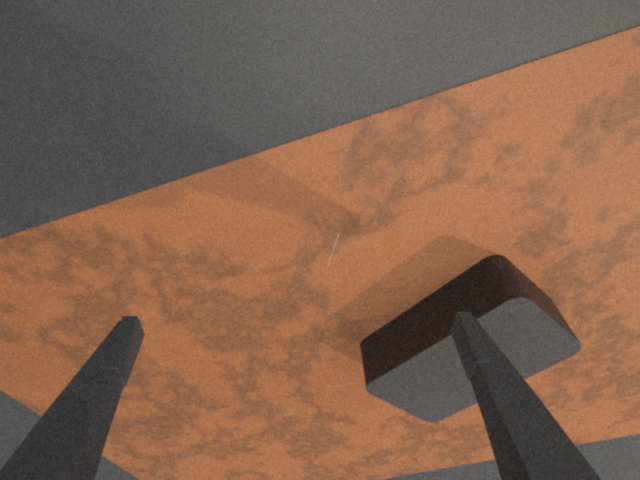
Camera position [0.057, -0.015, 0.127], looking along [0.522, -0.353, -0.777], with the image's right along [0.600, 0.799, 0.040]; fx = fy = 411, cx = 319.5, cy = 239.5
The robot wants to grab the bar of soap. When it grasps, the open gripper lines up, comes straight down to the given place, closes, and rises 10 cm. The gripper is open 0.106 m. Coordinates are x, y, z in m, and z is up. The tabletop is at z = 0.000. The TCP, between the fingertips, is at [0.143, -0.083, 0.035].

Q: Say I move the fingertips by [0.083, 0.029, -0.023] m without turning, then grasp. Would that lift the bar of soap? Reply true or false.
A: true

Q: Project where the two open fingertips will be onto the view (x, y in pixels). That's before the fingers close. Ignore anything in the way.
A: [347, 349] and [571, 345]

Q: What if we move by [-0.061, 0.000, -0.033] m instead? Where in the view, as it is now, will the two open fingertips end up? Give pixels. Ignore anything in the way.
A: [17, 148] and [345, 151]

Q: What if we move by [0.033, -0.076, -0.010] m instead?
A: [102, 411] and [330, 406]

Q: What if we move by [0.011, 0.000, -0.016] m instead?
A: [178, 306] and [453, 303]

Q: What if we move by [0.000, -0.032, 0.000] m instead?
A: [85, 361] and [375, 356]
